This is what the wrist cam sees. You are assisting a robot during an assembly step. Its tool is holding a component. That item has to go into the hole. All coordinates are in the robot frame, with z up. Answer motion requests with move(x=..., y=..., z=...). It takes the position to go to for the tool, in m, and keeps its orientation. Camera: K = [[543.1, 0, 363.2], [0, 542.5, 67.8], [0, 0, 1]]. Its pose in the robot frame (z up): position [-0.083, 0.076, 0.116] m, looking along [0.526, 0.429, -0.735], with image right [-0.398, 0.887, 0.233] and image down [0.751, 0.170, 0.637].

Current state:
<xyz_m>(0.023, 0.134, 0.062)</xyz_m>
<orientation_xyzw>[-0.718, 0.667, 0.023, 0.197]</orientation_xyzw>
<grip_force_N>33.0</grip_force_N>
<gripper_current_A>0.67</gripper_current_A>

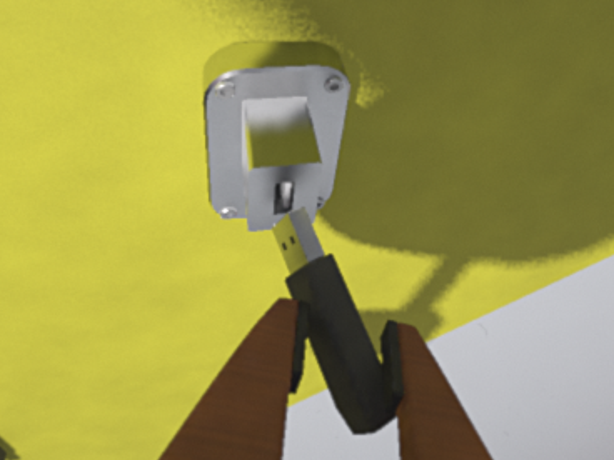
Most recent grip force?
33.0 N
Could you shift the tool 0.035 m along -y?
move(x=0.023, y=0.099, z=0.062)
